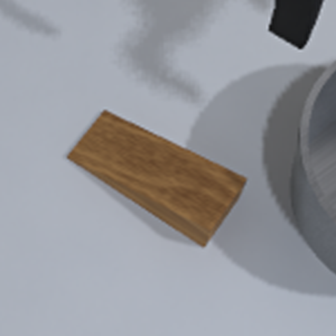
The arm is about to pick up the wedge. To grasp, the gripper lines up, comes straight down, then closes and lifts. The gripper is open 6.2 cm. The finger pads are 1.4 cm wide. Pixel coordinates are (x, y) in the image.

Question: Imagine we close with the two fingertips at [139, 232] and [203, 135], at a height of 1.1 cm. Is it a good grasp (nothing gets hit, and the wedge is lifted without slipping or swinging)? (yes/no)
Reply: yes
